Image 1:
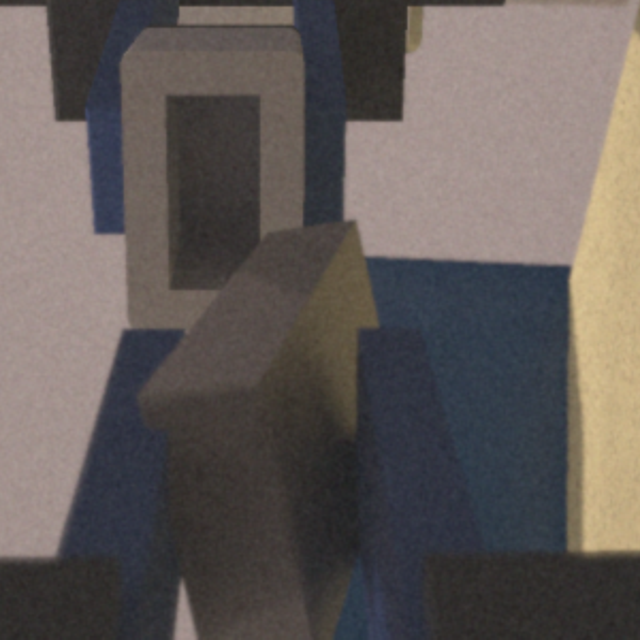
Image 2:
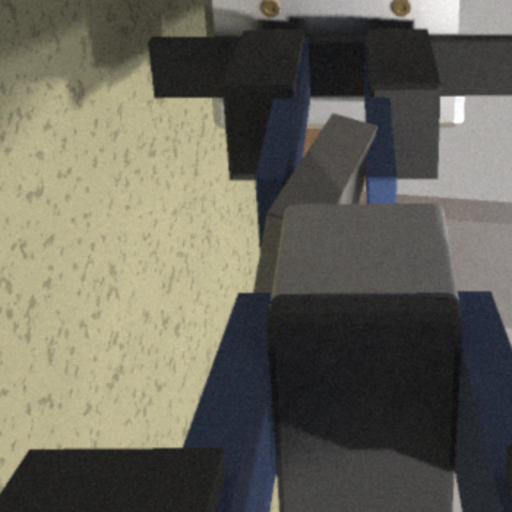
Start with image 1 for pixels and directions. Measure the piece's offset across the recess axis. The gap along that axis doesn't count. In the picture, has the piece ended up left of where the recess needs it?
No
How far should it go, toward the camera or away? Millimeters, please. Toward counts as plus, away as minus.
+8.1 mm
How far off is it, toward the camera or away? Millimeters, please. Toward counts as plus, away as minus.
-8.1 mm
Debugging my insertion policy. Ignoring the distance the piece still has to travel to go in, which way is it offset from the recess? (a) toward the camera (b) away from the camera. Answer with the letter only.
b
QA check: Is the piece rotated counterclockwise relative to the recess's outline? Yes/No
Yes
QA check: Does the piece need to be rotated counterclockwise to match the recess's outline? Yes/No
No
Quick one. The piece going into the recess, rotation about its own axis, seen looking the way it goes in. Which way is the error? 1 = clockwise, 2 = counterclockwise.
2
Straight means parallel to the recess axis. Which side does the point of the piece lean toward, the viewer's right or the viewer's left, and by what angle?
The viewer's right, 12.8°
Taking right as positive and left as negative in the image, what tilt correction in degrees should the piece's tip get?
-12.8°
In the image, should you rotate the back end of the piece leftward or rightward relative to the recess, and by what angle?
Rightward, 12.8°
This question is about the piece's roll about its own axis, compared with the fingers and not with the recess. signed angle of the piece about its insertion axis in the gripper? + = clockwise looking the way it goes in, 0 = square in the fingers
-12.4°
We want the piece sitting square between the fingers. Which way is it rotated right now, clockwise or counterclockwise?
Right now it's rotated counterclockwise, by 12.4°.
